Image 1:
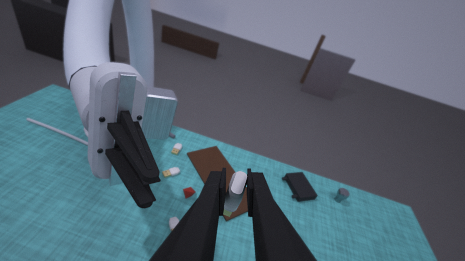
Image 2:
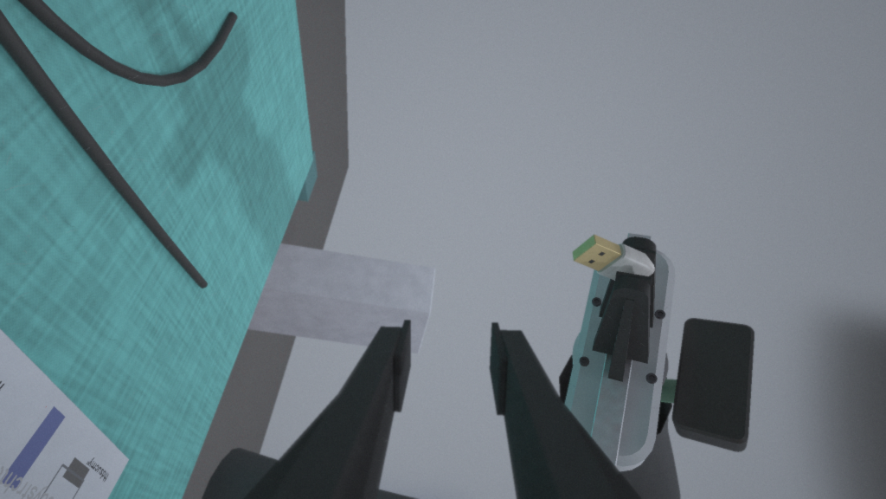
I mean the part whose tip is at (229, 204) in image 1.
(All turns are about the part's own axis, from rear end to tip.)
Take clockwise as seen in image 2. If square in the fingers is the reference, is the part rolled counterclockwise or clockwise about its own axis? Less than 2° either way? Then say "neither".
Counterclockwise

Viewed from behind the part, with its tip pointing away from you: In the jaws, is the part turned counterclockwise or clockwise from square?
Clockwise

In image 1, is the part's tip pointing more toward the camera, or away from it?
Away

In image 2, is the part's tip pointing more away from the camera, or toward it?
Toward

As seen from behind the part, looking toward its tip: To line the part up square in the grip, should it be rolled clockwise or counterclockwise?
Counterclockwise
